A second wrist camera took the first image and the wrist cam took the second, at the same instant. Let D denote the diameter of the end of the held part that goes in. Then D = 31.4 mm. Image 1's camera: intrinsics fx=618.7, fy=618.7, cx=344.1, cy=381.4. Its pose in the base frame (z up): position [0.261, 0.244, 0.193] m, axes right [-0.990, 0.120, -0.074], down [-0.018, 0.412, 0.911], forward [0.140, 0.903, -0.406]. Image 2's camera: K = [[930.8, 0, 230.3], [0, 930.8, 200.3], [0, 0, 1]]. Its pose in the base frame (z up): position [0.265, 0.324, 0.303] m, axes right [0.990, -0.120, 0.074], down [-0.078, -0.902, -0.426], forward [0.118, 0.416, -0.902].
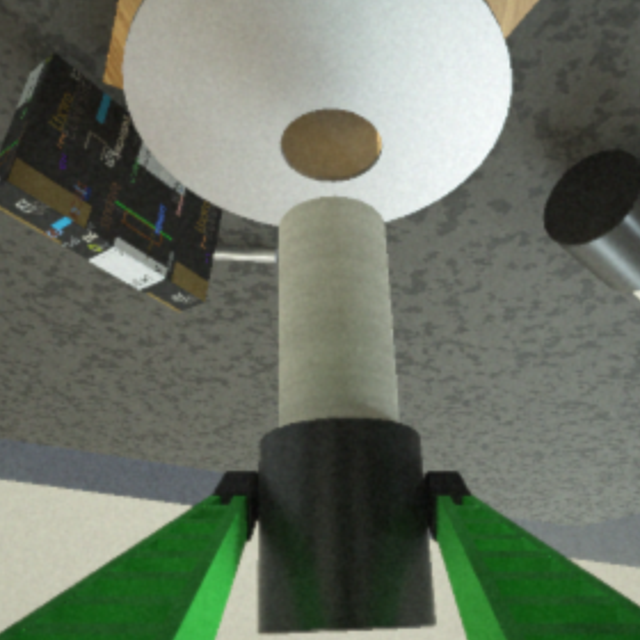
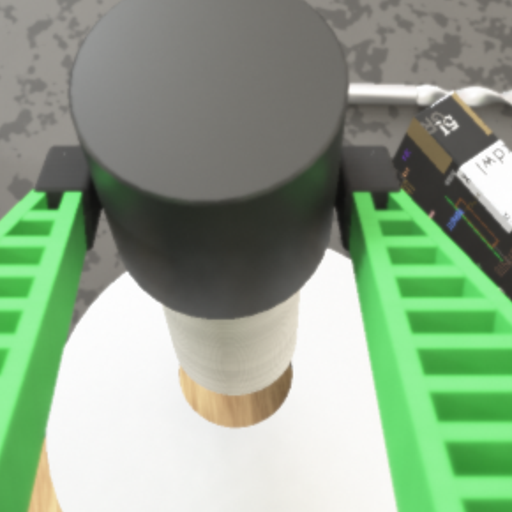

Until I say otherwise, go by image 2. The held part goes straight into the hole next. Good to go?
Yes. It's lined up and straight, so push it straight in.
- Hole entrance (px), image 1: (331, 148)
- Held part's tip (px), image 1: (331, 230)
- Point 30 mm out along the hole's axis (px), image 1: (331, 227)
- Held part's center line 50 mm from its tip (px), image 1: (337, 386)
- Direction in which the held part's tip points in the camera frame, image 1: [-0.04, -0.93, 0.37]
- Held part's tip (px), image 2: (234, 334)
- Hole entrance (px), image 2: (235, 370)
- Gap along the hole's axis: 30.9 mm
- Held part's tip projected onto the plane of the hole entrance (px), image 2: (235, 371)
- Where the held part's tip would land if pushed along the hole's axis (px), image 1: (331, 147)
